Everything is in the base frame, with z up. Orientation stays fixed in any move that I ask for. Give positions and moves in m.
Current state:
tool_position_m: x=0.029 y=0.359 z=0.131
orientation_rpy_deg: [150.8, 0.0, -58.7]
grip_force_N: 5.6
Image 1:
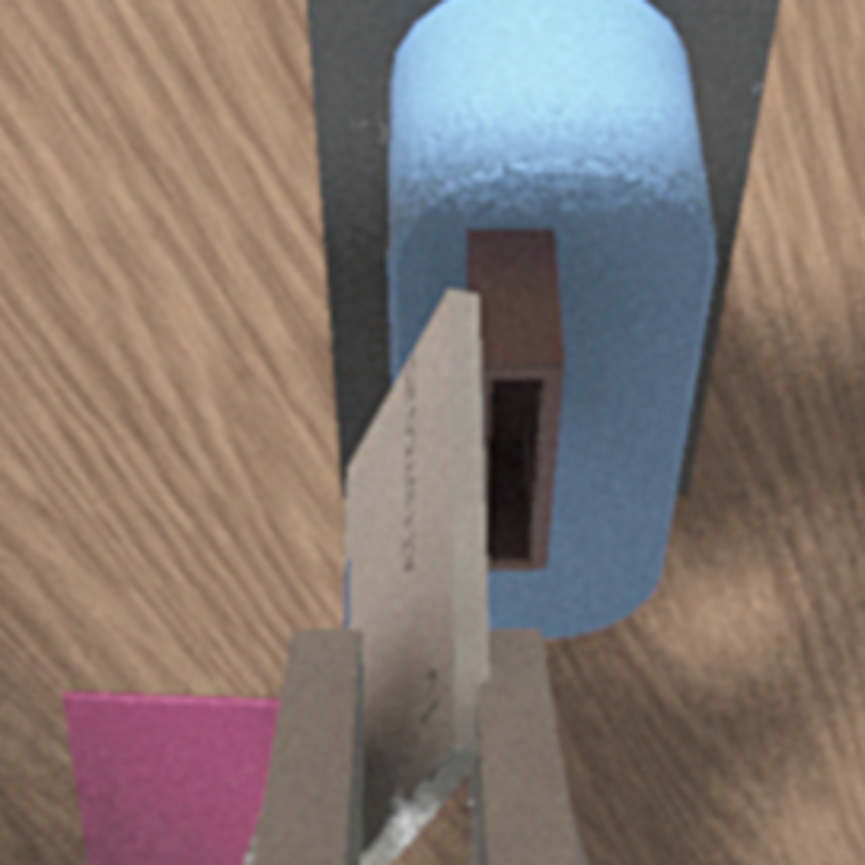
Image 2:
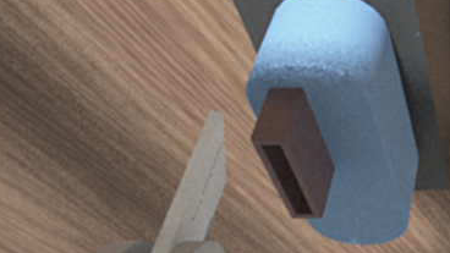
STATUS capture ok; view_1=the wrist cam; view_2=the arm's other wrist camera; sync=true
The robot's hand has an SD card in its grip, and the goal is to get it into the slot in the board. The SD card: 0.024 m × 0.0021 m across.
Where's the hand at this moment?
x=0.029 y=0.359 z=0.131
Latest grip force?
5.6 N
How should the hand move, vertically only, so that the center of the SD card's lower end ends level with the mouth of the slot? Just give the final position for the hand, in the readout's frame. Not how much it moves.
x=0.029 y=0.359 z=0.128
